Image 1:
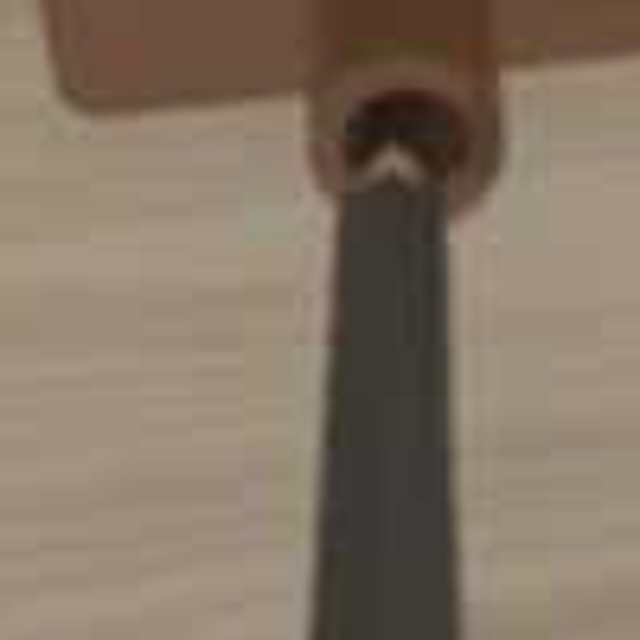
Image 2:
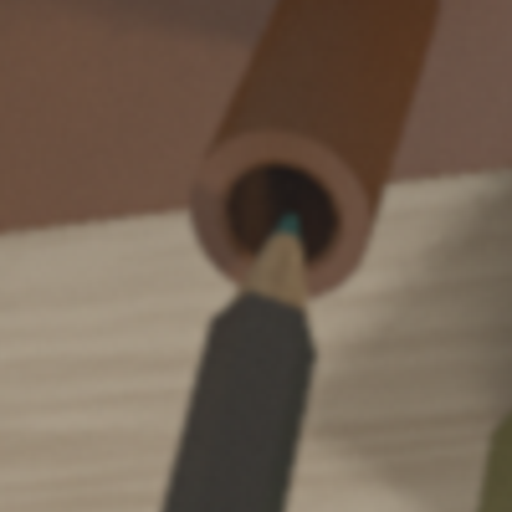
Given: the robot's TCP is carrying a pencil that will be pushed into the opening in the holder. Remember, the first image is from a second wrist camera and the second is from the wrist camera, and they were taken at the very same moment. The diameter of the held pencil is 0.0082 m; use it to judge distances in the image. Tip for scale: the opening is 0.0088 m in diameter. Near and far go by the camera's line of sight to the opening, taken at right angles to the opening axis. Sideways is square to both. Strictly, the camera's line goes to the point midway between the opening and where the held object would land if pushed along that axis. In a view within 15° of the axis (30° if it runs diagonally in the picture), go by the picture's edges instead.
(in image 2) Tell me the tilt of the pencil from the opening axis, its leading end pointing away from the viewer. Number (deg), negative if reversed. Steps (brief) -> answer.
If it were straight, the pencil would be seen about 26° from end-on
It's seen about 34° from end-on
Its rear end leans 34 - 26 = 8° away from the viewer, so its leading end points toward the viewer
Answer: -8
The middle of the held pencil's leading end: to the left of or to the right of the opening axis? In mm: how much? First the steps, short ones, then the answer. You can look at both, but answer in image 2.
Leading end at (290, 219), opening at (280, 218)
Gap along the axis ≈ 0.2 mm
Pushed straight in, it lands at (291, 218)
Its miss has a component of 10.3 px to the right
Scale that way ≈ 13.19 px/mm
Offset = 10.3 / 13.19 = 0.8 mm
Answer: right, 0.8 mm
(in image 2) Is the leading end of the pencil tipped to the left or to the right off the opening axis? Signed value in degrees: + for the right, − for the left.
-4
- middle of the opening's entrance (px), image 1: (406, 147)
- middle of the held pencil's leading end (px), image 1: (393, 148)
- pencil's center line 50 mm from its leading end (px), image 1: (389, 460)
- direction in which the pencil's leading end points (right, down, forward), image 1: [-0.02, -0.25, 0.97]
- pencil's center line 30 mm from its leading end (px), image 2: (235, 460)
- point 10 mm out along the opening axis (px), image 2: (258, 274)
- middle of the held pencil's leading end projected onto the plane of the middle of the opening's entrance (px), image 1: (393, 147)
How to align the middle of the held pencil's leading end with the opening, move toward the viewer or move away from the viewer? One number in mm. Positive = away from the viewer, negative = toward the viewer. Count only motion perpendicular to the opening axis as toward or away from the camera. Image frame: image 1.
0.0
